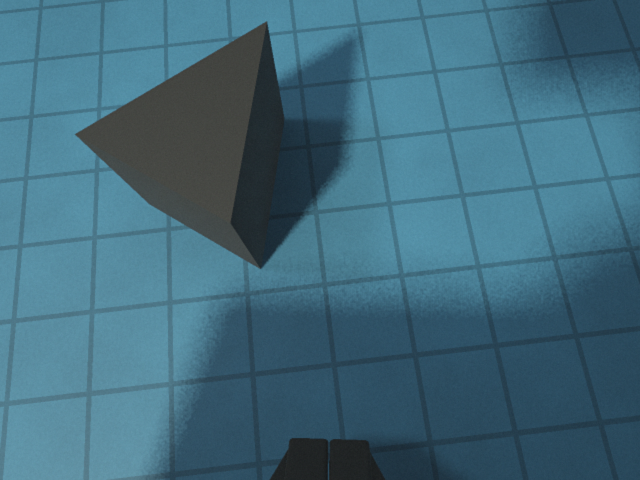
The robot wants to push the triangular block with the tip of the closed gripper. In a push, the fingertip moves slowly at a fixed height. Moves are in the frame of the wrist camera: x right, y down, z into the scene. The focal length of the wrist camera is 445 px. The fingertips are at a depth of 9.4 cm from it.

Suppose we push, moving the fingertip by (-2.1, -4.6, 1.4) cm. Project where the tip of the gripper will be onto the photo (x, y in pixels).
(243, 234)

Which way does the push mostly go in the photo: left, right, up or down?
up

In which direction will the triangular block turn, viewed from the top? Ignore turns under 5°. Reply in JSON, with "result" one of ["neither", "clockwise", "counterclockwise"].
{"result": "neither"}

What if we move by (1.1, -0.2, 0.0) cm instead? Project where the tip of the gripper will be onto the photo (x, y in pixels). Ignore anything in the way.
(378, 441)

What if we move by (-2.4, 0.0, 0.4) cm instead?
(222, 440)

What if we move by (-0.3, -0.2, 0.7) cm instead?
(313, 428)

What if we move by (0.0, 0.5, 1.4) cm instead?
(327, 444)

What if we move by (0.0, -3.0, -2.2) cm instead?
(331, 326)

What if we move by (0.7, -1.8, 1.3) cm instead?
(355, 349)
